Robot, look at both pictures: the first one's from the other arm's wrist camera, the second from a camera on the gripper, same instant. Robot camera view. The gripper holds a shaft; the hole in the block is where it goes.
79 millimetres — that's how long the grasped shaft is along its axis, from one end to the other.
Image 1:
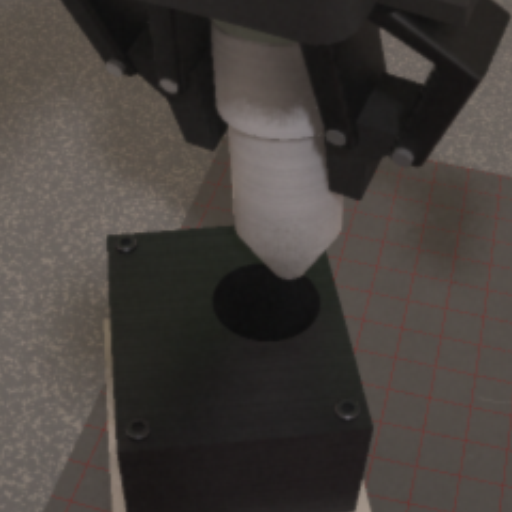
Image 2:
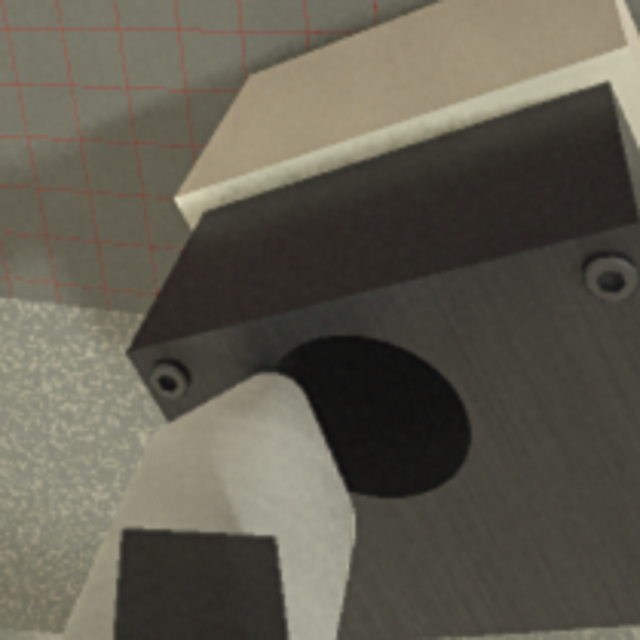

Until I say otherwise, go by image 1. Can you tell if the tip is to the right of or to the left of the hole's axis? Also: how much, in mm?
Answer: 5.7 mm right

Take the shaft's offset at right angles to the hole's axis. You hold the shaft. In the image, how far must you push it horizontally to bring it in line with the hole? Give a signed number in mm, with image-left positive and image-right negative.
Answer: +5.7 mm

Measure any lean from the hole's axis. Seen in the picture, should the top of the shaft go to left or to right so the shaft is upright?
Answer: right

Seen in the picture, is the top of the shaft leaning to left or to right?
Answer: left

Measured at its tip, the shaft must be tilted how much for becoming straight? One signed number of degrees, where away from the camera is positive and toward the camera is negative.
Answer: +2°

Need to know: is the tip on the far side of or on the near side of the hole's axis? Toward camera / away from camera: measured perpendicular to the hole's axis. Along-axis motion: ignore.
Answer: Far side

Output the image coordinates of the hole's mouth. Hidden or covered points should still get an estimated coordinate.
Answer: (266, 300)

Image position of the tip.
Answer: (289, 268)

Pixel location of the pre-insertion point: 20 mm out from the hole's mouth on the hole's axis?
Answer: (269, 246)

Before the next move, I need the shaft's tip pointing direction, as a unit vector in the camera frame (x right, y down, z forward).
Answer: [0.05, 0.71, 0.70]

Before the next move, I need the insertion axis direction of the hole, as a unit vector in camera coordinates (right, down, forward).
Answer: [-0.01, 0.69, 0.73]

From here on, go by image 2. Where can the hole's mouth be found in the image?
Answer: (364, 419)

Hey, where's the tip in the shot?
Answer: (276, 396)

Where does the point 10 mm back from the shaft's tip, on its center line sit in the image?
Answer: (258, 453)

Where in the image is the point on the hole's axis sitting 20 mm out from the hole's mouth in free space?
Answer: (341, 539)

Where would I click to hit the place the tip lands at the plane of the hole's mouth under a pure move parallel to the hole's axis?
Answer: (278, 388)

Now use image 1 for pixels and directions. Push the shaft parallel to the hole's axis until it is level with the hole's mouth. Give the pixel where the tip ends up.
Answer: (289, 272)
